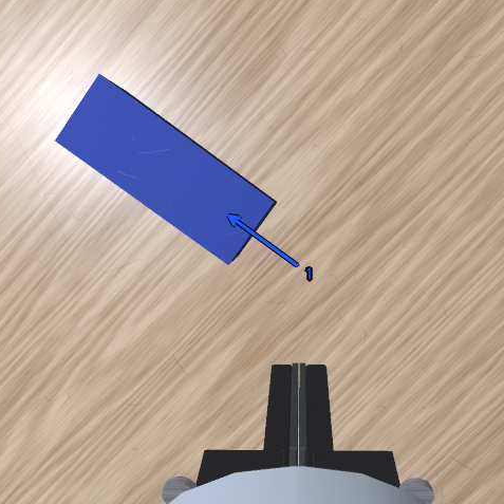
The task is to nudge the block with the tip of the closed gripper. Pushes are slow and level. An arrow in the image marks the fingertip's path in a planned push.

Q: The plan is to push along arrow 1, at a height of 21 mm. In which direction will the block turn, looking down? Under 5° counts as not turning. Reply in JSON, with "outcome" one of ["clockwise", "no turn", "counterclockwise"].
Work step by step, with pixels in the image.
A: The push goes from (296, 265) to (229, 216).
In the image, it goes mostly left.
The center of mass is at (175, 173). Projected to the push's height, it's at (169, 172).
The push's line passes through the center of mass.
Pushing left, through the center of mass, slides it with almost no turn.
Answer: {"outcome": "no turn"}
